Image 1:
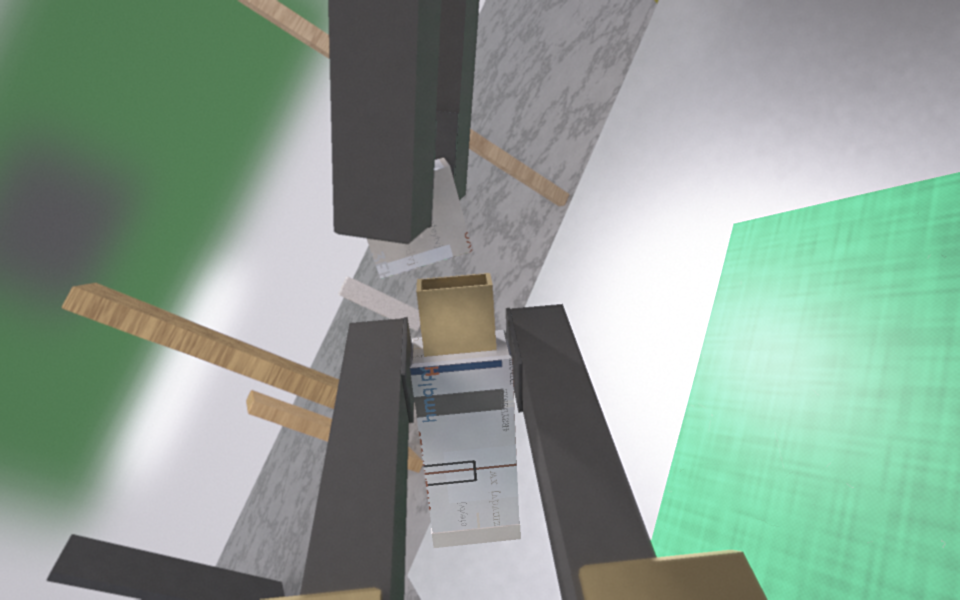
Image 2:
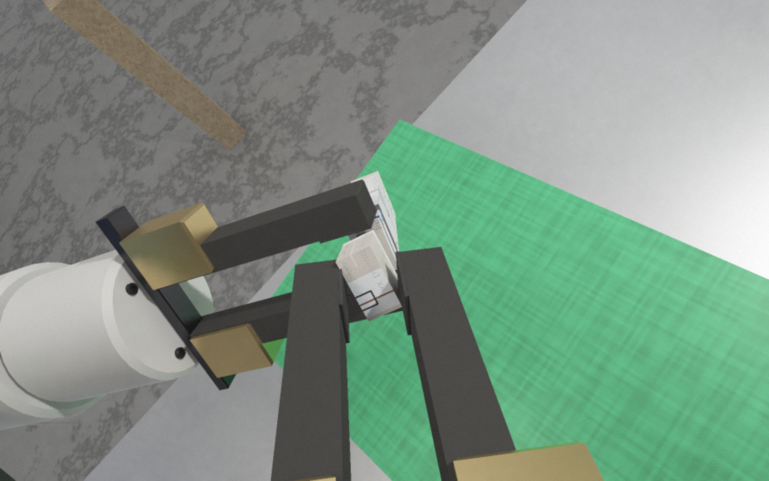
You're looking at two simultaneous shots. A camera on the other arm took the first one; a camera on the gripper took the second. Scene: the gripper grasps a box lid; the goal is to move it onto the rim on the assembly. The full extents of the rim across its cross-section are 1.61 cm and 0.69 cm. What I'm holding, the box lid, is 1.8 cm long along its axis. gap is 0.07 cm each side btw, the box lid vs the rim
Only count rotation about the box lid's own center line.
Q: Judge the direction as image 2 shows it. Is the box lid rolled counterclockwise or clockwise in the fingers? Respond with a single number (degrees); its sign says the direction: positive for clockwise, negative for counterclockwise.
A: -21
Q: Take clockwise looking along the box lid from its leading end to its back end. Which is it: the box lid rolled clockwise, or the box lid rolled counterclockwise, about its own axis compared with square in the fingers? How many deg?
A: Clockwise, 21°
